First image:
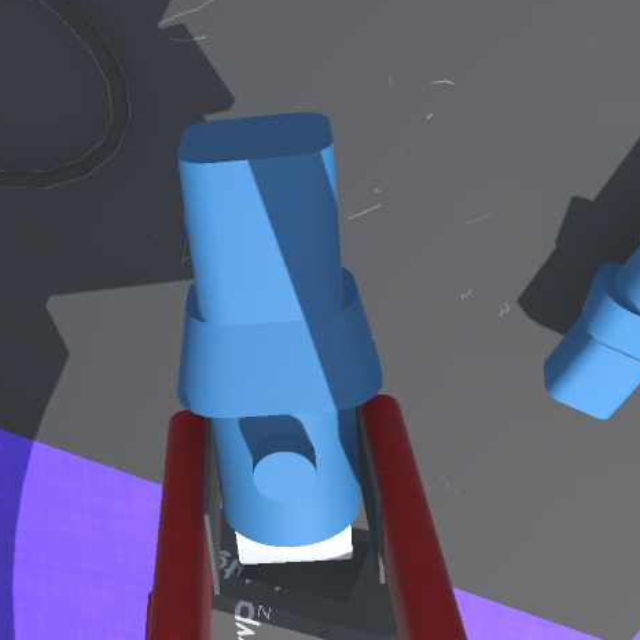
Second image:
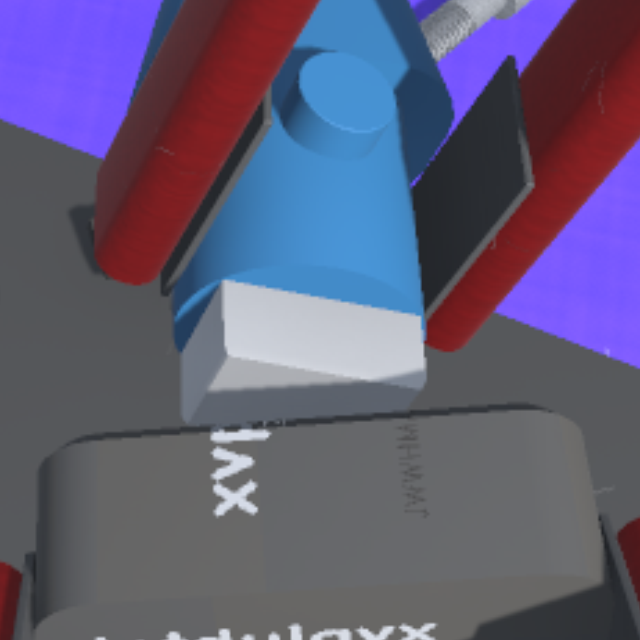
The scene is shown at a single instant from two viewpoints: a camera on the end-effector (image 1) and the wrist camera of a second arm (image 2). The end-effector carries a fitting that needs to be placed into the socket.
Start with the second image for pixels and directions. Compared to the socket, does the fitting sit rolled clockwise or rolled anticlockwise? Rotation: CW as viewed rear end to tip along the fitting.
Anticlockwise

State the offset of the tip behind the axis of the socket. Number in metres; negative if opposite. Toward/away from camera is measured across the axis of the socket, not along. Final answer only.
-0.0025

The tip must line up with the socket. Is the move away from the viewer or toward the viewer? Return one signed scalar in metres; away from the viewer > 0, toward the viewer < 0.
0.0025

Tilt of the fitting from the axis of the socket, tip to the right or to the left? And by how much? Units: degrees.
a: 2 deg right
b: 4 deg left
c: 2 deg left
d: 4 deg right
c

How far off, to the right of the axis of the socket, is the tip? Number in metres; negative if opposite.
0.0005

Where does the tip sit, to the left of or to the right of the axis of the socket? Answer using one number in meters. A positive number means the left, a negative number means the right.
-0.0005

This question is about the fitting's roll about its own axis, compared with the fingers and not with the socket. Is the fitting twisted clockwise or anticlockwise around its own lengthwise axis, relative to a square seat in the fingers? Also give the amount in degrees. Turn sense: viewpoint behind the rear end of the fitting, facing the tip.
Clockwise, 2 deg

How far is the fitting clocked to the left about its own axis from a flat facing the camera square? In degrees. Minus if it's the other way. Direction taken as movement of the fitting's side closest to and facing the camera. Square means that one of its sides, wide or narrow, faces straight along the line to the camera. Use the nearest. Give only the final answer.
-22

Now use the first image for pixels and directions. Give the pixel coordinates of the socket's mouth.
[301, 558]

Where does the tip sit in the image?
[295, 536]

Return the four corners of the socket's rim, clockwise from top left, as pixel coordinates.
[263, 519], [372, 543], [345, 603], [230, 574]

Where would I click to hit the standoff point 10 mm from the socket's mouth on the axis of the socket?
[296, 513]

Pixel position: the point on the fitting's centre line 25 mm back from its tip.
[282, 413]

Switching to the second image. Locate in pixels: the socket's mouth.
[303, 494]

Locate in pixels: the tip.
[302, 407]

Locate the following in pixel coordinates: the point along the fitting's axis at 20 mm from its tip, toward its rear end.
[293, 224]

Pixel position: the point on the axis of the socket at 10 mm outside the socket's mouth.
[295, 395]

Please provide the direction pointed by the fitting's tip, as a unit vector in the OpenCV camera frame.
[-0.01, 0.77, -0.63]

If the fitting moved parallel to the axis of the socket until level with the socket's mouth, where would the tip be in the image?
[308, 478]

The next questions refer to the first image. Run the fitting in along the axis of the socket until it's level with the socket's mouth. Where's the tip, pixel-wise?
[299, 569]

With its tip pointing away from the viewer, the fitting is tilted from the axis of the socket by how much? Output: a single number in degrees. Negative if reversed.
1
